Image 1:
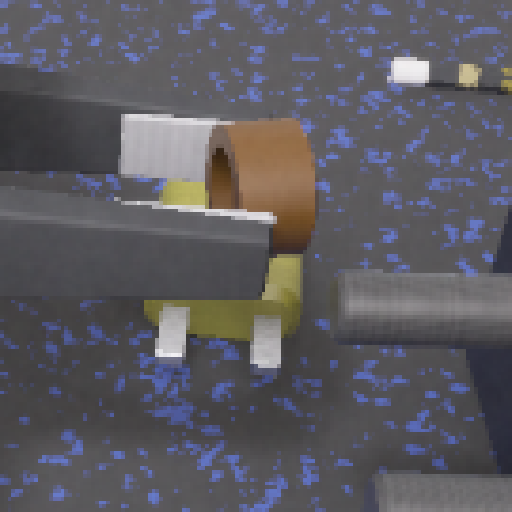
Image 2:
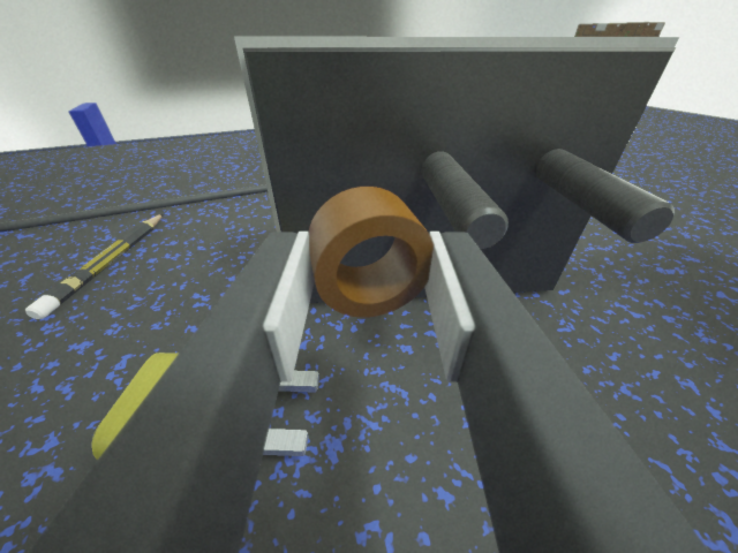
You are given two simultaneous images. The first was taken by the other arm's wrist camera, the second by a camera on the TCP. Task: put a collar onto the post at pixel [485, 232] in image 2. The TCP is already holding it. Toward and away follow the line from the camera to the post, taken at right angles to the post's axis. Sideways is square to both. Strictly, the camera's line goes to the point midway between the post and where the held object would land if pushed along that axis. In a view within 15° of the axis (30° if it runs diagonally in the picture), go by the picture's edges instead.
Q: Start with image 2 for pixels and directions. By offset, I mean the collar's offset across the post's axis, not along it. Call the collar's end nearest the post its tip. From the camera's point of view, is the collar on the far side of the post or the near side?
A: The near side

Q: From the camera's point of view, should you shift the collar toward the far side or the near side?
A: The far side

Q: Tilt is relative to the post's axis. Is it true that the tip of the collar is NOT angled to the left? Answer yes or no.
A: no

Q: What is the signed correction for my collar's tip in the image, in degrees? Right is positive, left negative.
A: 9.2°

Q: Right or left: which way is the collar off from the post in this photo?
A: It's off to the left.

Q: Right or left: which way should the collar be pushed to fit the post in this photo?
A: It should be pushed to the right.
